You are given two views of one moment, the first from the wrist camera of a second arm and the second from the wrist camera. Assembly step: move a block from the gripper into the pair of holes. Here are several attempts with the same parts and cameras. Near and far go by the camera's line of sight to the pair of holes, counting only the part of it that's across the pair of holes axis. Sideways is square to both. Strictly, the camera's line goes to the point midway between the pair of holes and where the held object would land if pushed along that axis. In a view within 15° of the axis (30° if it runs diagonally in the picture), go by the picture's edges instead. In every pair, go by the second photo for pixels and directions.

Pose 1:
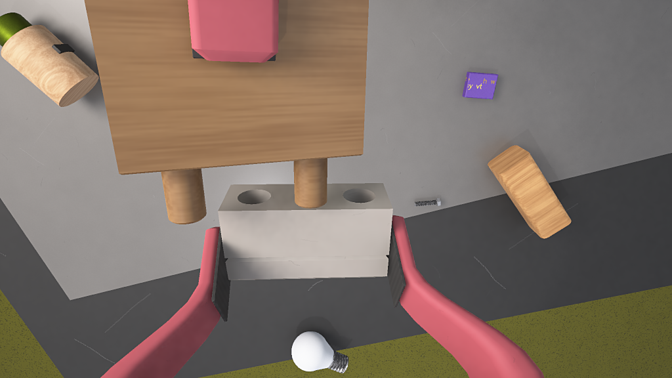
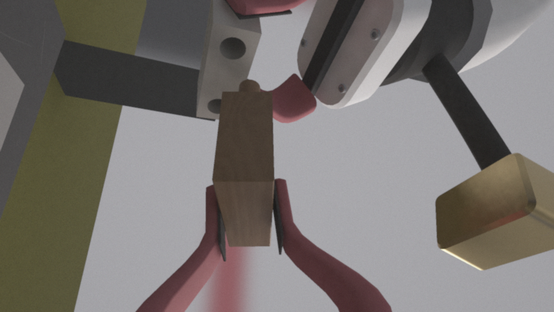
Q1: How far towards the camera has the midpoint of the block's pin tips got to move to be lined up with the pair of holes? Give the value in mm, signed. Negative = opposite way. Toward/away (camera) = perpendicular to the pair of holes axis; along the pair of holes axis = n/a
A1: 16.2
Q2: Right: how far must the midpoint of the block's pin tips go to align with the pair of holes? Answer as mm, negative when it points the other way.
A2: -9.8
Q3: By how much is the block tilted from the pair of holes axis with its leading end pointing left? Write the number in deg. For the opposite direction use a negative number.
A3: -5
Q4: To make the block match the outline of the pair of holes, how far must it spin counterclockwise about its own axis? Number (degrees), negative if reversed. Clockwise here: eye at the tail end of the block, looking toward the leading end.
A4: -16
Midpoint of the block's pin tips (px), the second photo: x=250, y=113
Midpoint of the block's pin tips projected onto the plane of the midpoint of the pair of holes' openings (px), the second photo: x=250, y=108

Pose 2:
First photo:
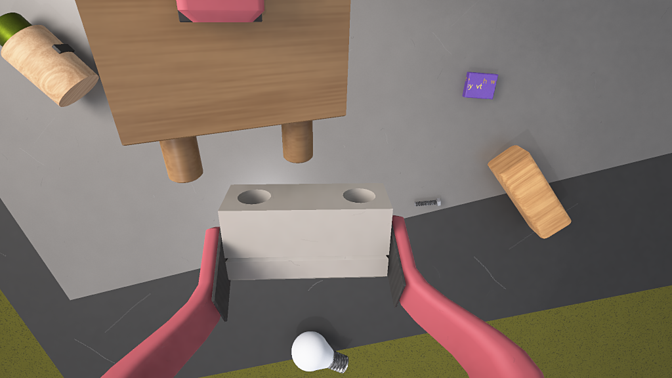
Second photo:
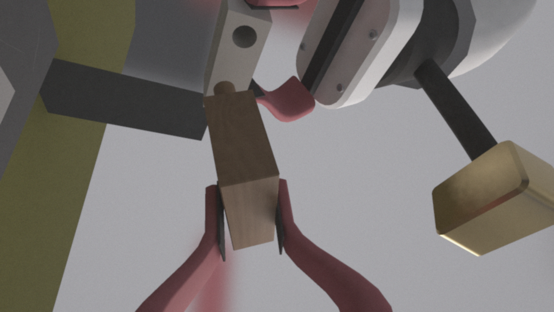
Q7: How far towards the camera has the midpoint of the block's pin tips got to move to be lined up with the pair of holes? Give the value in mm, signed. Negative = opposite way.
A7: 16.0
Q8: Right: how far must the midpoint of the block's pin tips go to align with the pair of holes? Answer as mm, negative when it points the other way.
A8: 4.0
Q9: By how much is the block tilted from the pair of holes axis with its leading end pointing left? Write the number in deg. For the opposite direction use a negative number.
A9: 8
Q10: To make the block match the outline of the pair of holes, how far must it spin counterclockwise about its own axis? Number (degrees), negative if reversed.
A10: -19
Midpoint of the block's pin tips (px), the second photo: x=227, y=115
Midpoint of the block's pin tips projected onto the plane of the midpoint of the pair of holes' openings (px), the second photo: x=226, y=99

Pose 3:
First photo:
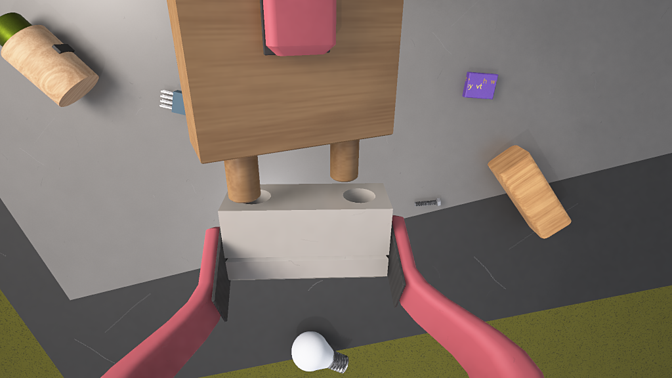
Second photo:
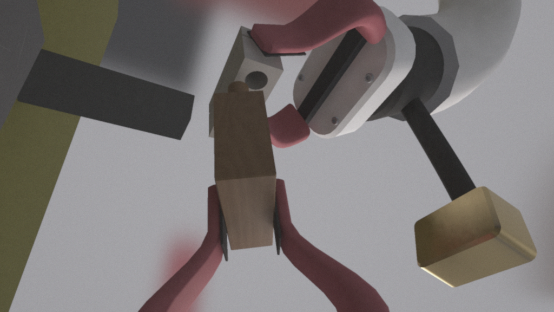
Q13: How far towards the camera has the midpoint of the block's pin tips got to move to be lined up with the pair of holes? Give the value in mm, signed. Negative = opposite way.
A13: 2.3
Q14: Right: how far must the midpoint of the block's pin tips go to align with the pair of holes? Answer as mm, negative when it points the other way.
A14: 1.3
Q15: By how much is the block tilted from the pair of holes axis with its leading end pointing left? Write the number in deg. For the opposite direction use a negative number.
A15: 0
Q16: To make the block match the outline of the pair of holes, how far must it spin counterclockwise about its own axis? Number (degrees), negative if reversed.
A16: -25
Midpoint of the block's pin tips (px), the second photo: x=240, y=115
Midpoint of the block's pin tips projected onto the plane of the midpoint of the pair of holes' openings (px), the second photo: x=240, y=110

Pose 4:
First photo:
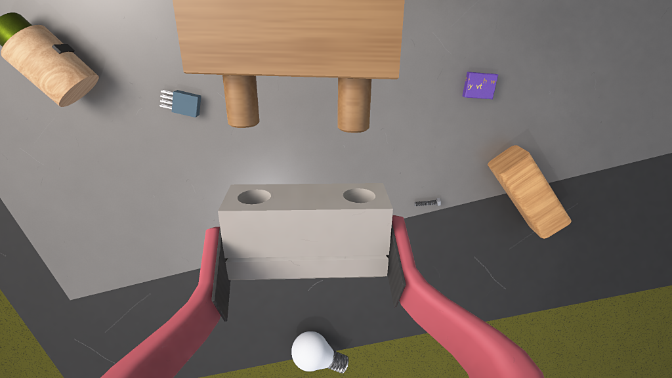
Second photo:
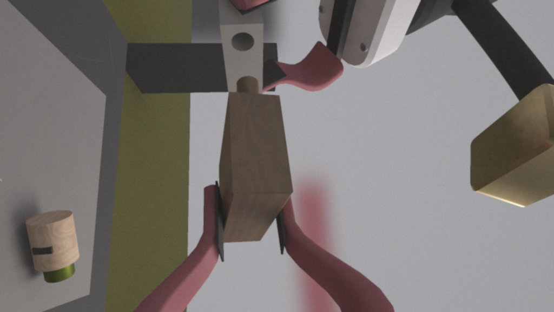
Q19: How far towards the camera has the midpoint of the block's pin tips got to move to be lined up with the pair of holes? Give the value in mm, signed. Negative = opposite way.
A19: 2.0
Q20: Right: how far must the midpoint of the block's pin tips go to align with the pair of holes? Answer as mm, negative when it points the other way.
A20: 2.4
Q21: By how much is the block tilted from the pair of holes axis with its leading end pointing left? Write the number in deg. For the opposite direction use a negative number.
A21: -1
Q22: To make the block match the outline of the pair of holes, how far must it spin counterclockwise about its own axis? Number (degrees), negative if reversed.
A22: 10
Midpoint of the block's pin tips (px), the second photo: x=242, y=107
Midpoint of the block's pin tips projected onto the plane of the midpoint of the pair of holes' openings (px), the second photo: x=239, y=73

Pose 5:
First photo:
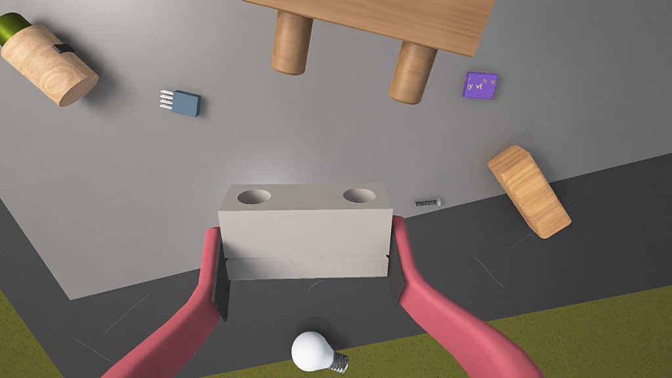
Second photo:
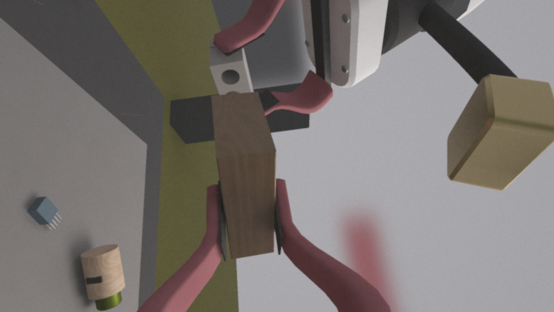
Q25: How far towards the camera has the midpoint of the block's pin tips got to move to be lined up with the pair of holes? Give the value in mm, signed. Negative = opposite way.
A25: -10.3
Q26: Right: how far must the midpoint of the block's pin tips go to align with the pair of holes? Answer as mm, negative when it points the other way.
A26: 1.7
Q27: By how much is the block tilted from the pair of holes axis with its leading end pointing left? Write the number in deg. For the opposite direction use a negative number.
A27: 3
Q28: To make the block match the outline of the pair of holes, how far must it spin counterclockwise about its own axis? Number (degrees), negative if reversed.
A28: 10
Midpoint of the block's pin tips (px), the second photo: x=235, y=128
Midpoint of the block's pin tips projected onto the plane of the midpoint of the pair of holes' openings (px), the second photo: x=232, y=84

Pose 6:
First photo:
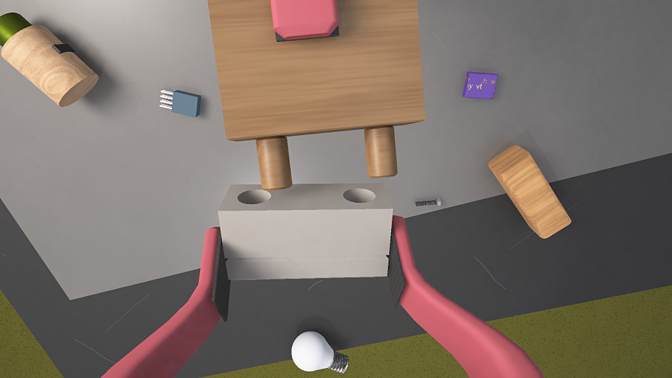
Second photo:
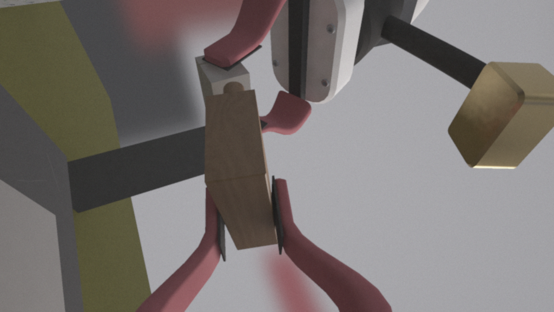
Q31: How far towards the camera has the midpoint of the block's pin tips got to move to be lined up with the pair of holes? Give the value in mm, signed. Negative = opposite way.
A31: -6.2
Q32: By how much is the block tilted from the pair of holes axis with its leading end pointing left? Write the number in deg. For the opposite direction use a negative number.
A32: -20
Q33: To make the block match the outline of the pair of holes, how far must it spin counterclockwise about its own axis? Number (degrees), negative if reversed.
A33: -6
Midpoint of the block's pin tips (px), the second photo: x=240, y=115
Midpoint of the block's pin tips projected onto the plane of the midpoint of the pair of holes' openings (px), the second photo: x=236, y=109
